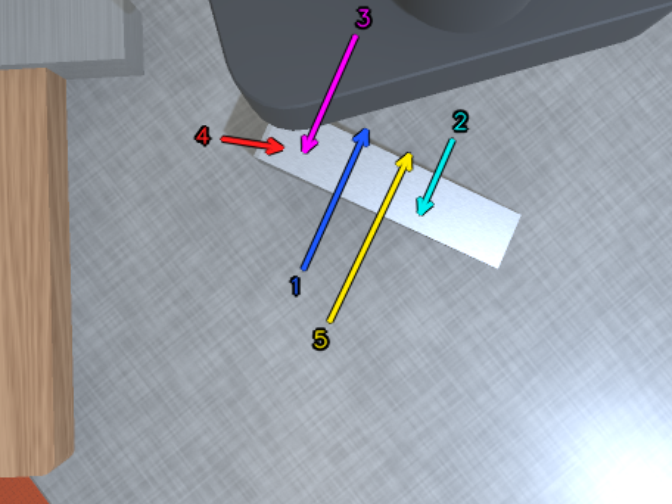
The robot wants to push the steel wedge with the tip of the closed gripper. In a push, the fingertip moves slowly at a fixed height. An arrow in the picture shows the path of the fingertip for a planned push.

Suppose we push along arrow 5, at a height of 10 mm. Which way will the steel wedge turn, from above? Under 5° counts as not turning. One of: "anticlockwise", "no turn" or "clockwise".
anticlockwise
